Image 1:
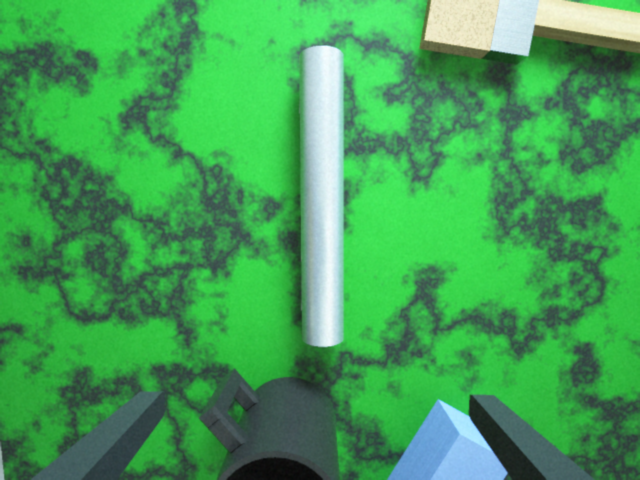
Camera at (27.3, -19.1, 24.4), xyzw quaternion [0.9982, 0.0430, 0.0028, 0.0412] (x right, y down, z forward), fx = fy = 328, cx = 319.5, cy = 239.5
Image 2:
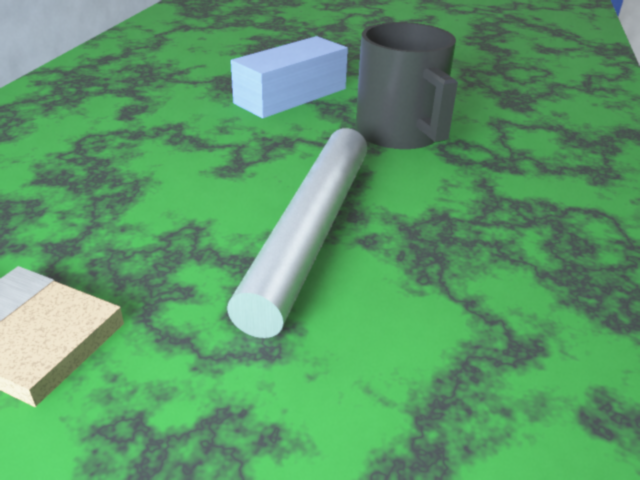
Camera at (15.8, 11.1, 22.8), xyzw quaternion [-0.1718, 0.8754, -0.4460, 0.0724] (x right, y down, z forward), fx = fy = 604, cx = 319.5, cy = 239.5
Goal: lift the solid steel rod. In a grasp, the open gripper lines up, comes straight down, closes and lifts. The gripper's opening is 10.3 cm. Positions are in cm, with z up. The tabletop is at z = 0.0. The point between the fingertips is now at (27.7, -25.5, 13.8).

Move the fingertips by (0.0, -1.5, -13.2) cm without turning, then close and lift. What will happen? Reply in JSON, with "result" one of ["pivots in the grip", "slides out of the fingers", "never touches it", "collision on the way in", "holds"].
{"result": "pivots in the grip"}
